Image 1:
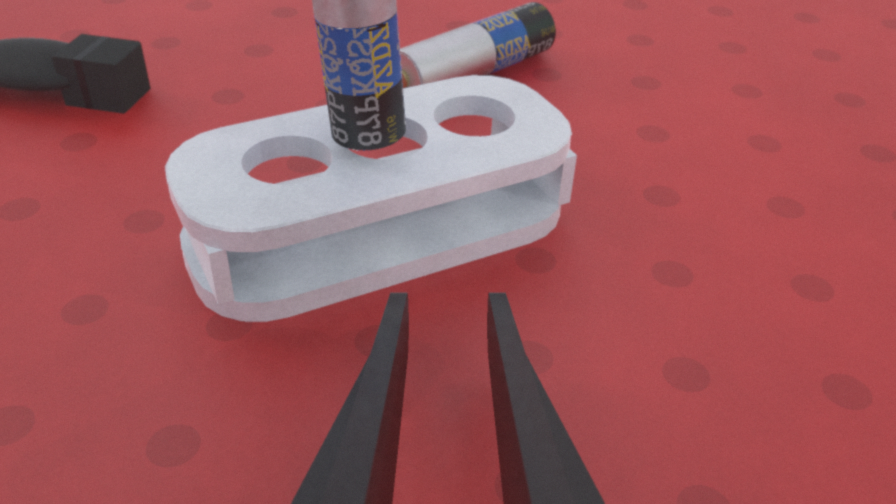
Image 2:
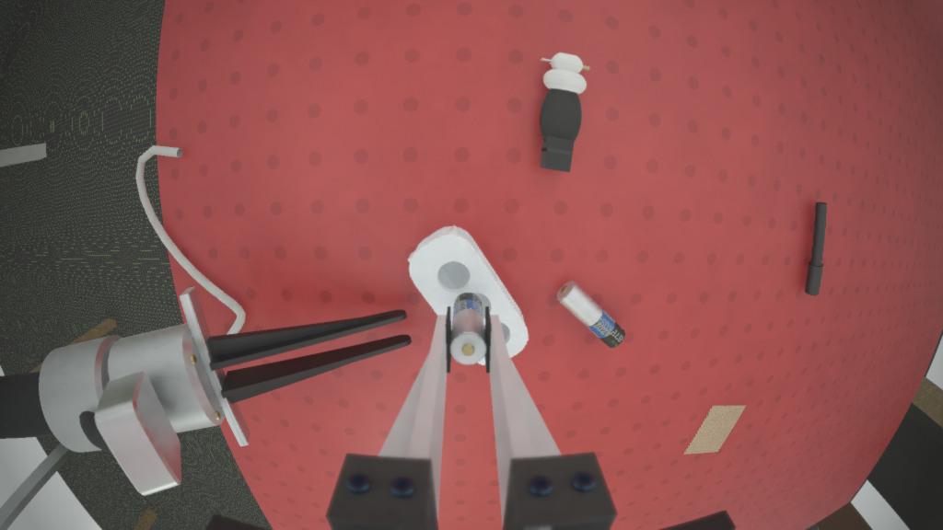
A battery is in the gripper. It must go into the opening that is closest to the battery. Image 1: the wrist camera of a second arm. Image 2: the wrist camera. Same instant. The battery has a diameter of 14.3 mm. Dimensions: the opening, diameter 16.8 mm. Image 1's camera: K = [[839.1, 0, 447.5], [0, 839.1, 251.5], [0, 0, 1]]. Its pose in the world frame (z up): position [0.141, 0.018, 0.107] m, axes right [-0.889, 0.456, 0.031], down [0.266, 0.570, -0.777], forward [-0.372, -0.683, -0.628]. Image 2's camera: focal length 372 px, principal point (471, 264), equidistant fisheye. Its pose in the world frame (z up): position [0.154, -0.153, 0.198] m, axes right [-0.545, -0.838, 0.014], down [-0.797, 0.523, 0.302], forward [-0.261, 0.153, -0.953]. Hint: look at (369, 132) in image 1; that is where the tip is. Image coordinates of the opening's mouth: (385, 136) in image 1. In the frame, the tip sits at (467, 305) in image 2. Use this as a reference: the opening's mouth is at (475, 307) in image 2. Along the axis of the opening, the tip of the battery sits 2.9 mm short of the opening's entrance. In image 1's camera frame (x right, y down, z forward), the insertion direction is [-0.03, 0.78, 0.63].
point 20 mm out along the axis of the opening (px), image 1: (383, 40)
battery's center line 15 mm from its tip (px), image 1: (360, 59)
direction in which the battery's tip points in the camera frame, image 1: [0.04, 0.78, 0.63]
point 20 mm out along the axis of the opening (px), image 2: (476, 324)
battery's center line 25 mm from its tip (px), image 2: (468, 324)
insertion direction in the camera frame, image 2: [-0.01, -0.30, 0.95]
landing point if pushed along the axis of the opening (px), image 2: (467, 303)
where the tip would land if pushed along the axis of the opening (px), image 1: (369, 145)
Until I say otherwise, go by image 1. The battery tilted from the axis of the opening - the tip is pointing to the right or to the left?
right
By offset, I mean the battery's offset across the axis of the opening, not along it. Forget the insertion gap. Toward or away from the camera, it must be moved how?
Away from the camera
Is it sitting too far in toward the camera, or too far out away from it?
Too far in toward the camera
